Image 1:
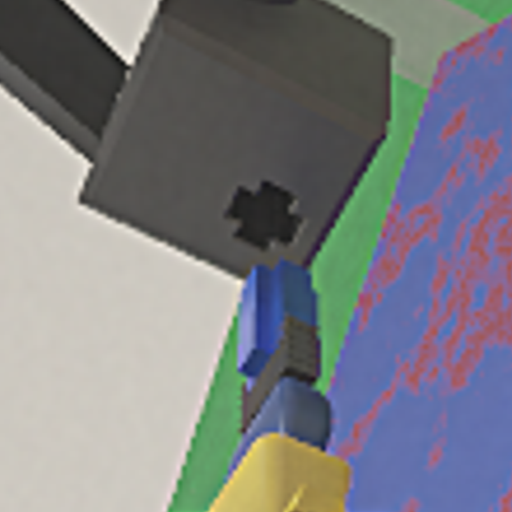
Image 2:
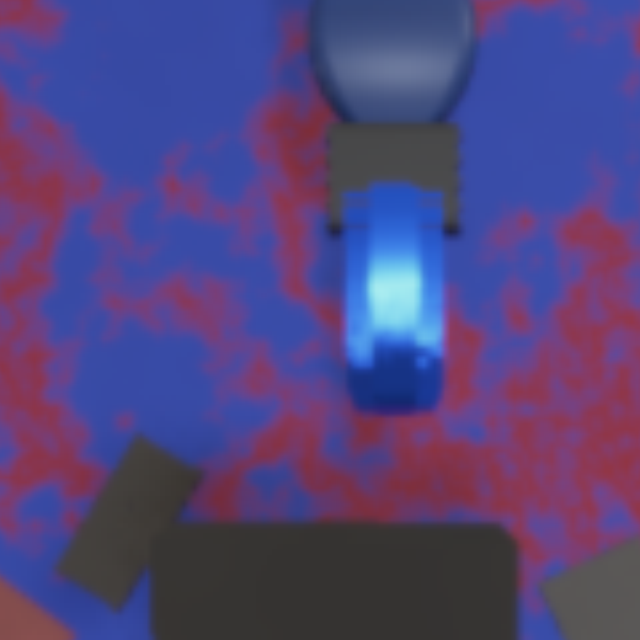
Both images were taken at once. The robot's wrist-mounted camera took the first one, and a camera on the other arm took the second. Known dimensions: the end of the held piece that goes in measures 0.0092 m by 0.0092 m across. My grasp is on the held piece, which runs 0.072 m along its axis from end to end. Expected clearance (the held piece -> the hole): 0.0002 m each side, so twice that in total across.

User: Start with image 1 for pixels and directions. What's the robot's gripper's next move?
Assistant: Tilt the held piece's back end 4° left, pivoting on its tip. Shift the held piece 3.3 mm left and 3.5 mm closer to the camera. Then guide it straight in.
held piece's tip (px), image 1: (279,285)
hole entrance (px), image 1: (265,218)
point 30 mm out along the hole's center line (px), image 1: (244,341)
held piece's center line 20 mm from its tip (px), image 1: (279,376)
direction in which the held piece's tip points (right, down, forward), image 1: [-0.04, -0.70, 0.72]
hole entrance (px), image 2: (372,521)
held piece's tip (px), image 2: (395,411)
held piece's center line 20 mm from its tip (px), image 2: (393,196)
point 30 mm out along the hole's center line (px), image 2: (372,187)
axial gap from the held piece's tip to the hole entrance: 10.5 mm
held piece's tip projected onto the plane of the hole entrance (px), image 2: (395,521)
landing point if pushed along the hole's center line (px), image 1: (285,245)
